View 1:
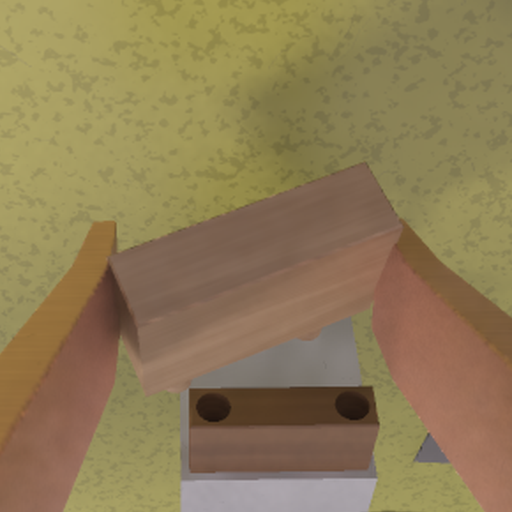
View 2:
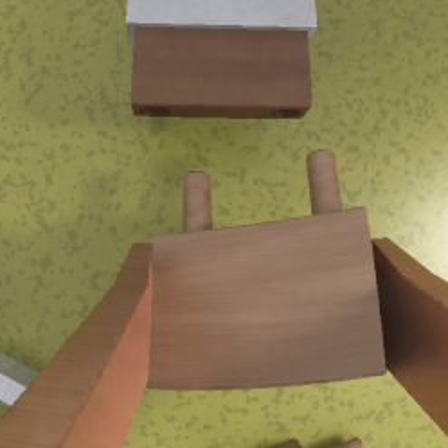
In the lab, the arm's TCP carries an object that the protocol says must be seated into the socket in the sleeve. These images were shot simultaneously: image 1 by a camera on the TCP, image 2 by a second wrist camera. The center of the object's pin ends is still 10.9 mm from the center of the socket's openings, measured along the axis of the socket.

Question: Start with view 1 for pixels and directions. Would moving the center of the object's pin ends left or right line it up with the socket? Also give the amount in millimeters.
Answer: 9.6 mm right
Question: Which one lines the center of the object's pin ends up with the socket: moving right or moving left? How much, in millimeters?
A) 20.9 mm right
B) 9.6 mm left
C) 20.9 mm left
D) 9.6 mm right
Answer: D
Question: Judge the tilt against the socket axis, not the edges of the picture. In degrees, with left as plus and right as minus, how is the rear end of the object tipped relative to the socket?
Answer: -2°
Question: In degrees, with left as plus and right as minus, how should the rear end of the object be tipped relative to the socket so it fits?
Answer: +2°
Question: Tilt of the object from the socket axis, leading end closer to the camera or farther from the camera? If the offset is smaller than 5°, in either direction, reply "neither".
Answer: Farther
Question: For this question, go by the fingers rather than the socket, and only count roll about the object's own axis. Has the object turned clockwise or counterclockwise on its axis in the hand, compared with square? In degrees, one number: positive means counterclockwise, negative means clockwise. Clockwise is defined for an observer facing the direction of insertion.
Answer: 22
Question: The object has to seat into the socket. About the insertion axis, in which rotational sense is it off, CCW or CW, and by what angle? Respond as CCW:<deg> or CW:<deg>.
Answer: CCW:22
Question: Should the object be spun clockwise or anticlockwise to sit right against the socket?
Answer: clockwise
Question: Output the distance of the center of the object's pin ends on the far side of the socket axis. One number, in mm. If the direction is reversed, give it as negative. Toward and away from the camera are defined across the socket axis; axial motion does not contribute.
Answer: 4.5
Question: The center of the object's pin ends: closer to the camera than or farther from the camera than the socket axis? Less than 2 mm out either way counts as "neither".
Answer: Farther
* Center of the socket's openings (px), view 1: [283, 406]
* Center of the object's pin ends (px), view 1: [241, 352]
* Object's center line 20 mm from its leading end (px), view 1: [246, 313]
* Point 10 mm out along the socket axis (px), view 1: [286, 378]
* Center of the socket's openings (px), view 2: [220, 113]
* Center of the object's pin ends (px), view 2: [257, 166]
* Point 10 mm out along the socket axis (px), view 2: [220, 157]
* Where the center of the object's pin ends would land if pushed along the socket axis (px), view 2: [256, 119]
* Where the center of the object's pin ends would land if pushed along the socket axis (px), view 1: [239, 383]
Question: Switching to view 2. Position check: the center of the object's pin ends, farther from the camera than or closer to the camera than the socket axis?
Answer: Farther
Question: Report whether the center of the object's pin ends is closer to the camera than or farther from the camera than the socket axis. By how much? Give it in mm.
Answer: 6.9 mm farther
